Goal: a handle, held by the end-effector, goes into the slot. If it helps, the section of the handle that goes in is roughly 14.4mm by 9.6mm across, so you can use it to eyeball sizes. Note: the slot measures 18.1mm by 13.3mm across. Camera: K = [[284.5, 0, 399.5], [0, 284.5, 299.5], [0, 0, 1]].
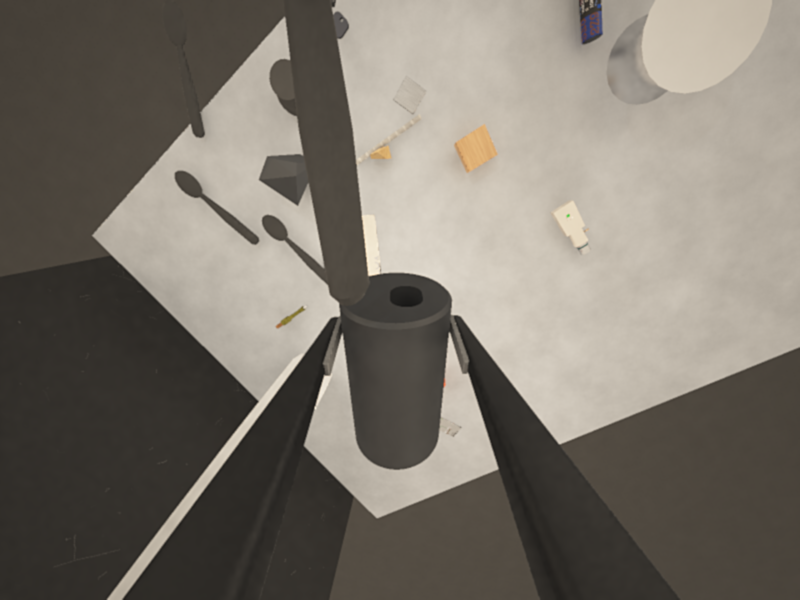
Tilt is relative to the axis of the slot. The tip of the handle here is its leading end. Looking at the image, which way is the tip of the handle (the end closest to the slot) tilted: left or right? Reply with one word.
right
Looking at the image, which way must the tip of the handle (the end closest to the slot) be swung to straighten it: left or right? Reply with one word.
left
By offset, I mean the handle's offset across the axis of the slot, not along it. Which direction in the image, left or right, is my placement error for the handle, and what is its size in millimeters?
Left, 19.6 mm
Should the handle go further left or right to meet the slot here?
right
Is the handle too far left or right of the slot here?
left
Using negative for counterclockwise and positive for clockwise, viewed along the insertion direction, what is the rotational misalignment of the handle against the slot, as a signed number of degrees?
+30°
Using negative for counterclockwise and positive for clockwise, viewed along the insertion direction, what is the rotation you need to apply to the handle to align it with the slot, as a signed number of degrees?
-30°
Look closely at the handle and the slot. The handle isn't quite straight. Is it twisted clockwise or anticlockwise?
clockwise
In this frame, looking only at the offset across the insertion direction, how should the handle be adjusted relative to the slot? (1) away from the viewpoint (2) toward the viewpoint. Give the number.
1
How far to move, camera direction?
20.1 mm away from the camera.
